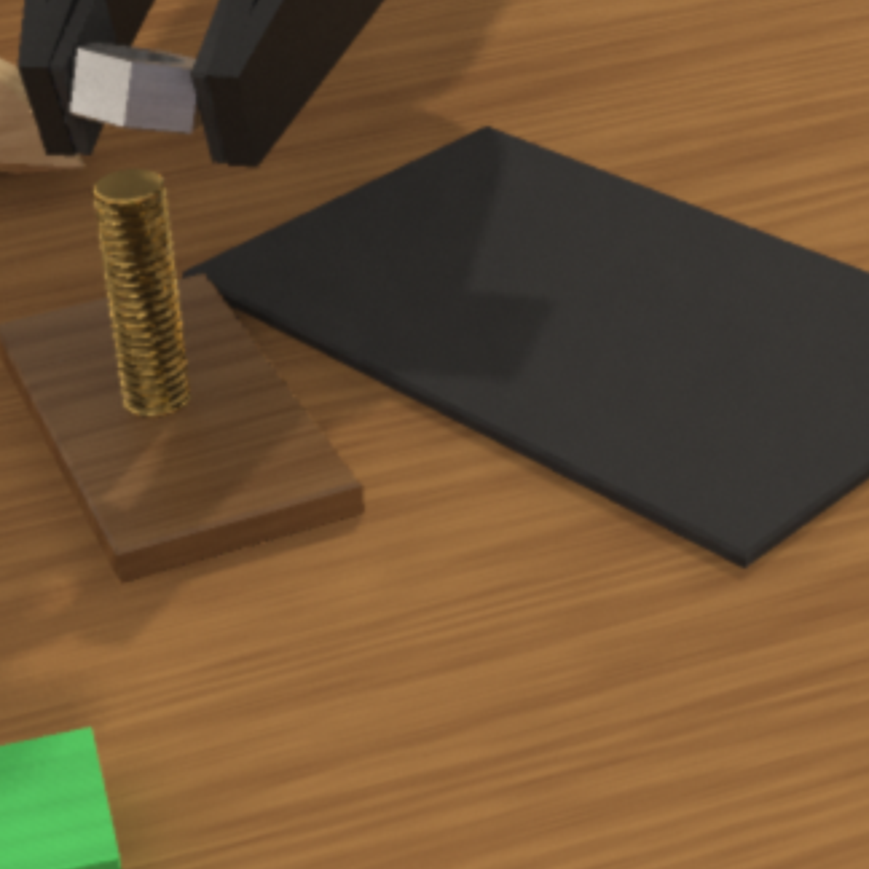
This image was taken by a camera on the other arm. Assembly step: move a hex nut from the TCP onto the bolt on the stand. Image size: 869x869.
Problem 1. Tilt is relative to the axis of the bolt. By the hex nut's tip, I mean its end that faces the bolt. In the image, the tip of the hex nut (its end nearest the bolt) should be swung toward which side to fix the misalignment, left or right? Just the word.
right

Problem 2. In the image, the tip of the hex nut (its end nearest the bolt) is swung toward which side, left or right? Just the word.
left

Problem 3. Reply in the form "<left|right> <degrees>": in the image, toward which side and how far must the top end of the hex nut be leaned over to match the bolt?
left 14.5

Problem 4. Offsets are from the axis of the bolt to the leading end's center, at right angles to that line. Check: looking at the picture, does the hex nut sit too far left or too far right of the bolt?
Too far right

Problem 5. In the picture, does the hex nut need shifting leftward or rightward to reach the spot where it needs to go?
It needs shifting leftward.

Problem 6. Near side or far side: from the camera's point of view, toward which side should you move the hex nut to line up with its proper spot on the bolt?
Far side

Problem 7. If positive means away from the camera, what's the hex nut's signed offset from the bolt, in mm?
-1.9 mm

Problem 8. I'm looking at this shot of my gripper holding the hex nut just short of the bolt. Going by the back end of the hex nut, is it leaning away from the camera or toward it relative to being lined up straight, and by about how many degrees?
Away from the camera, 15.7°

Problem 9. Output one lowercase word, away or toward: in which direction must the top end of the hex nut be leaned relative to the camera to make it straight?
toward
